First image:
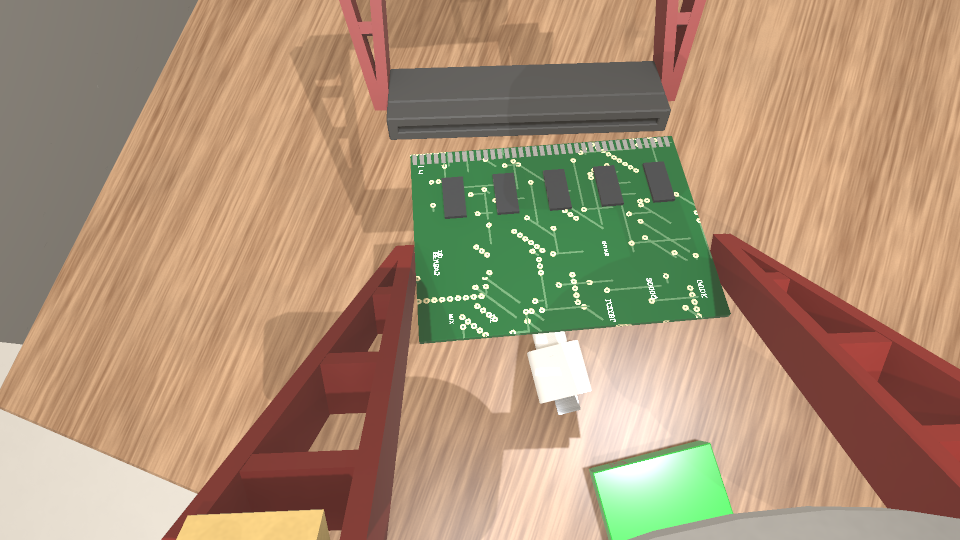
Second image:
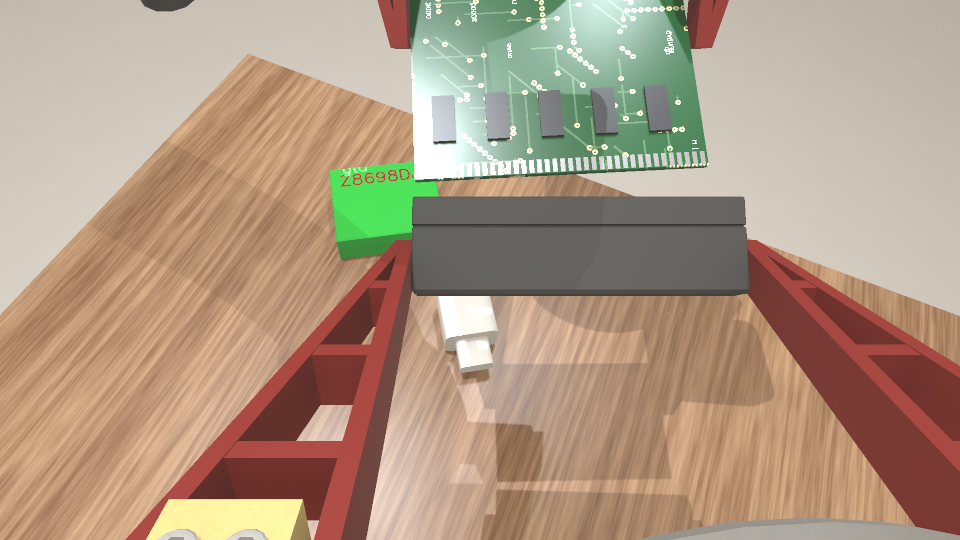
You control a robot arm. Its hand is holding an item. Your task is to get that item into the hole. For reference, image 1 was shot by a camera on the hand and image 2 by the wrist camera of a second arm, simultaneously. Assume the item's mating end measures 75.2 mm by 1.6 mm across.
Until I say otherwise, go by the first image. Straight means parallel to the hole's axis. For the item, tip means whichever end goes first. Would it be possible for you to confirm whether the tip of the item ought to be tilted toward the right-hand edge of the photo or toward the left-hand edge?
It ought to be tilted toward the right-hand edge.
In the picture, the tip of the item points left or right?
left
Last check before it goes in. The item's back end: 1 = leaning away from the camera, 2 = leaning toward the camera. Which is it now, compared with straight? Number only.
1
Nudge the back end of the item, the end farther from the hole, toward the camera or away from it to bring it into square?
Toward the camera
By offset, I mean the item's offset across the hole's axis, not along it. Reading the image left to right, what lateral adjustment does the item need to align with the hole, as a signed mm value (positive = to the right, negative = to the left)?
-2.9 mm
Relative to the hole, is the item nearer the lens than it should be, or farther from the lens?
Farther
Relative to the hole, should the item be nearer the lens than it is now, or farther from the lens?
Nearer
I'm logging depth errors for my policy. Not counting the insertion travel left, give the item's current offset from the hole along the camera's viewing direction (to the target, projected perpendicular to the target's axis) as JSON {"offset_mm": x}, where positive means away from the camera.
{"offset_mm": 2.1}
